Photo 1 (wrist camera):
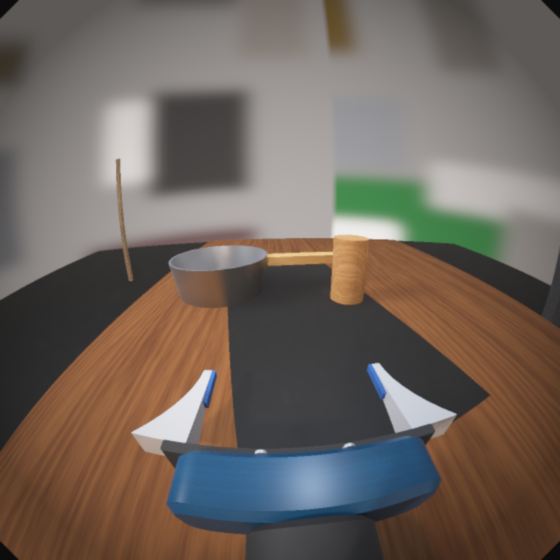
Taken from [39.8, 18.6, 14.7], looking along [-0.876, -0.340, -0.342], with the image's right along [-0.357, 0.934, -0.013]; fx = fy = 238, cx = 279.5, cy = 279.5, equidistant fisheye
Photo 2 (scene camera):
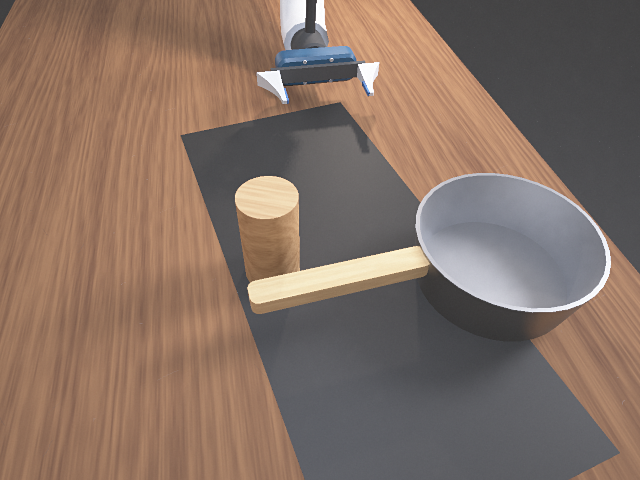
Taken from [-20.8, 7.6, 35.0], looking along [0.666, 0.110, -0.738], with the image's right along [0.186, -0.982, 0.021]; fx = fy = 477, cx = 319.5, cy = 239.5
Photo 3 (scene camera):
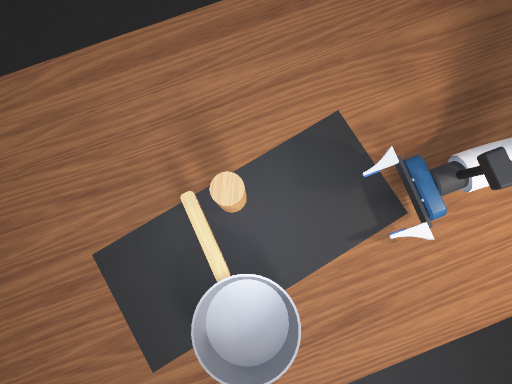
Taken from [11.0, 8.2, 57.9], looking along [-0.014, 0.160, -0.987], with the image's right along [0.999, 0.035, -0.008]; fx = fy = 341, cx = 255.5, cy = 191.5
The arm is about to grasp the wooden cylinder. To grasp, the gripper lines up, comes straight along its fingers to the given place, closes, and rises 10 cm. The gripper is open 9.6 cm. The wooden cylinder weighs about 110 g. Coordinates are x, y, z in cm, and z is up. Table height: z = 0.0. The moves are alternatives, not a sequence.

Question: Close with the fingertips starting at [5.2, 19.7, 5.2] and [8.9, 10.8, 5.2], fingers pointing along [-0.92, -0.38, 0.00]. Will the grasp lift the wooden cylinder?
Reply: Yes.

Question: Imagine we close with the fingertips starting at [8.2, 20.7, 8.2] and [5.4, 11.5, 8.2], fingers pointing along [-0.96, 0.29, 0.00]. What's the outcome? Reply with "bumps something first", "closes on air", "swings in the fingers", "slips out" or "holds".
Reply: holds

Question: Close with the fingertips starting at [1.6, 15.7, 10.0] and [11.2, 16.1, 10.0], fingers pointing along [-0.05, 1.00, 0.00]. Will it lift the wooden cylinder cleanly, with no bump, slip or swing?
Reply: No.

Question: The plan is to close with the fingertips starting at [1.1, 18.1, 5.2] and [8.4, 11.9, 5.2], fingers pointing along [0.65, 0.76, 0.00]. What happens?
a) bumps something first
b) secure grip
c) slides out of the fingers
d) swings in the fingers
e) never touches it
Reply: a
